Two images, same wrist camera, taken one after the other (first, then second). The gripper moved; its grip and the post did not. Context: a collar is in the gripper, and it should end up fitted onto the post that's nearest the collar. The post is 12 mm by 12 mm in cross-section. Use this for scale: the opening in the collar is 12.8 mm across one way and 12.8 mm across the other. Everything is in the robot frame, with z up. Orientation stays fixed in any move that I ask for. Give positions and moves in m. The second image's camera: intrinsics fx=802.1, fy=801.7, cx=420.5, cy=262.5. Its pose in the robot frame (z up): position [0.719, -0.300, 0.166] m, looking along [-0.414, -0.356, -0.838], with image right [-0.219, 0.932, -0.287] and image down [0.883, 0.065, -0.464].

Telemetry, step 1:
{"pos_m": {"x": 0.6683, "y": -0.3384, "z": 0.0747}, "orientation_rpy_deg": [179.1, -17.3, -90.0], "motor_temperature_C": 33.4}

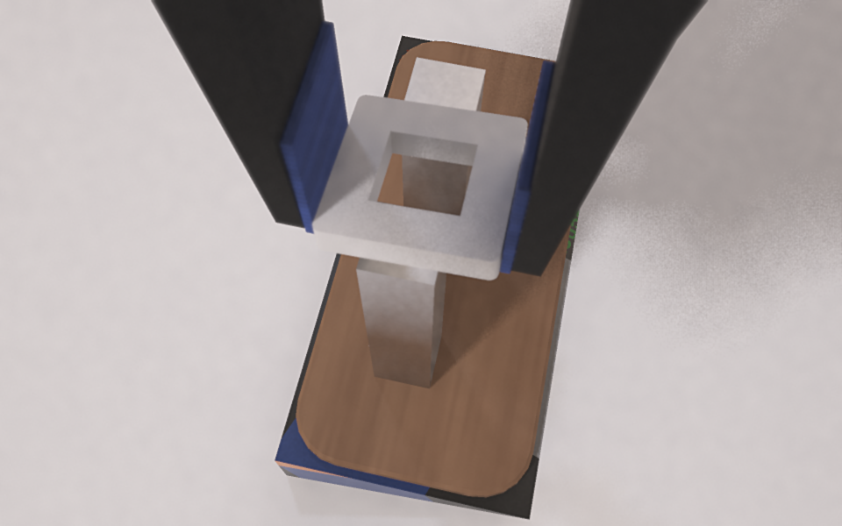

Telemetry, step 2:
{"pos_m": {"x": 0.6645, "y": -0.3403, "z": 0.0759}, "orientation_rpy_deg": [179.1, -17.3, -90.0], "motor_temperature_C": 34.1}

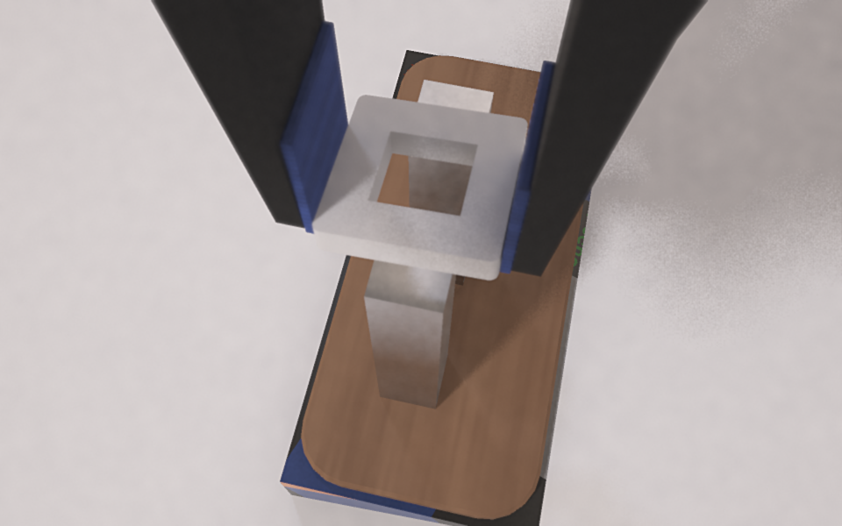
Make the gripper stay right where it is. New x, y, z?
{"x": 0.6645, "y": -0.3403, "z": 0.0759}
